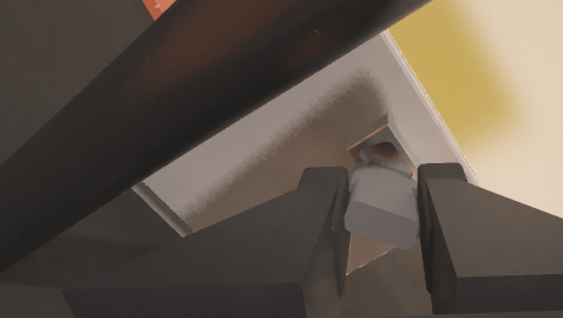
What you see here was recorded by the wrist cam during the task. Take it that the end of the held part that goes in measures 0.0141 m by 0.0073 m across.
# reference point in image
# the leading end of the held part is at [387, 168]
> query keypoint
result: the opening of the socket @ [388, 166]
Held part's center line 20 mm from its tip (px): [384, 198]
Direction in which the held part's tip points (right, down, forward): [0.03, -0.43, 0.90]
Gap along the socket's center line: 0.5 mm
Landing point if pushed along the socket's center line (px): [387, 167]
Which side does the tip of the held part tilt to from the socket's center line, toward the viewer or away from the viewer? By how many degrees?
4 deg away
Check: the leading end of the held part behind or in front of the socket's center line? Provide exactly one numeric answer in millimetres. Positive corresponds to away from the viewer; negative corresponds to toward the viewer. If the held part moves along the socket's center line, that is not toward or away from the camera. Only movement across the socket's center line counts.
0.1
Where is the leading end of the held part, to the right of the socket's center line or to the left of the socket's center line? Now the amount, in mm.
0.2 mm left
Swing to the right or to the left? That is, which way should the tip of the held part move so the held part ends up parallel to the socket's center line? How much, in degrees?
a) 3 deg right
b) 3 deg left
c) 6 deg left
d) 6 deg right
b
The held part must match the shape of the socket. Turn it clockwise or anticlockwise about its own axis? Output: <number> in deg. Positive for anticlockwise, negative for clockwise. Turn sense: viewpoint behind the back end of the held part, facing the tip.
-37
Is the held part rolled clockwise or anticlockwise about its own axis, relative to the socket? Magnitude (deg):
37 deg anticlockwise
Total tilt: 5 deg
